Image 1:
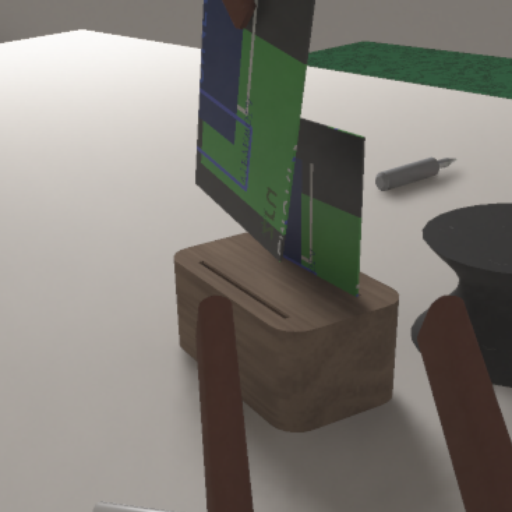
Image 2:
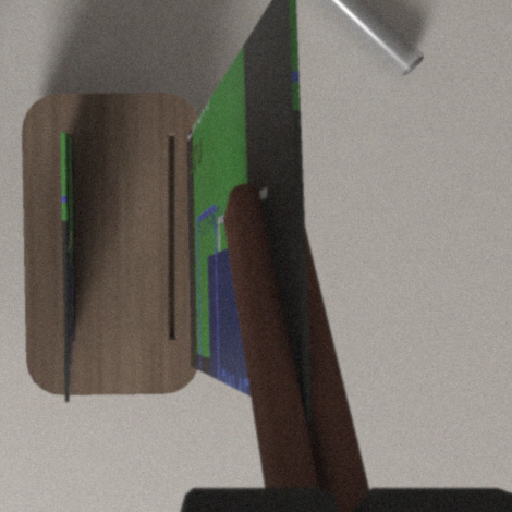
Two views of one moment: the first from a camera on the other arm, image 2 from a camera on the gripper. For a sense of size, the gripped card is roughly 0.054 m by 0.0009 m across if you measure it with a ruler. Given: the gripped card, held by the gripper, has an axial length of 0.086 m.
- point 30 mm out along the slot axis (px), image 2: (188, 252)
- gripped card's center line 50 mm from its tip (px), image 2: (235, 224)
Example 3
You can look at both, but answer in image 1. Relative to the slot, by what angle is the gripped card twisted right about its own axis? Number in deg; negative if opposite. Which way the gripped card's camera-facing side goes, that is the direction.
-0.6
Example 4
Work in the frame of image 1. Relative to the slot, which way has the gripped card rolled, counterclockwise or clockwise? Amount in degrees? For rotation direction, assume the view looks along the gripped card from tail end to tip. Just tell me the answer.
clockwise, 0.6 degrees
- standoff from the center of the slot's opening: 24 mm
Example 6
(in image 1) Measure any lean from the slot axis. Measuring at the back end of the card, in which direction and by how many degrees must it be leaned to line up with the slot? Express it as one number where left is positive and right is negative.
+5.6°
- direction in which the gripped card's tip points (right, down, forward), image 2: [-0.01, 0.12, 0.99]
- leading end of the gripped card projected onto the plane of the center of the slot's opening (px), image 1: (237, 288)
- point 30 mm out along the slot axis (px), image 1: (238, 202)
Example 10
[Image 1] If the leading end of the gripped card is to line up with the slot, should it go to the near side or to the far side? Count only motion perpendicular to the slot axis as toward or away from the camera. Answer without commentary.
far side
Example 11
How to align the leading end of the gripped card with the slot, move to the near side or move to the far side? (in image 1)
far side
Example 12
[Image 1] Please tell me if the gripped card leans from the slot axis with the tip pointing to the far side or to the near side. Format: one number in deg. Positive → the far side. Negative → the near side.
10.7
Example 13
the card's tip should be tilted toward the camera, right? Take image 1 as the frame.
yes
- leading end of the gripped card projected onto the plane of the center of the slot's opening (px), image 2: (177, 237)
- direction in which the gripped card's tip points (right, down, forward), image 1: [0.01, 0.78, 0.63]
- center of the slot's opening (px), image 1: (240, 287)
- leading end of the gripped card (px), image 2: (190, 249)
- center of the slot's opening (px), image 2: (172, 237)
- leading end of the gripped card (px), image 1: (235, 220)
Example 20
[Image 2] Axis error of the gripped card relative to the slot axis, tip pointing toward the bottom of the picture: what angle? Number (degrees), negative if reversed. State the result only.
12.1
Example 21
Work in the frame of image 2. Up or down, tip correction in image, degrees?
Up 12.1°
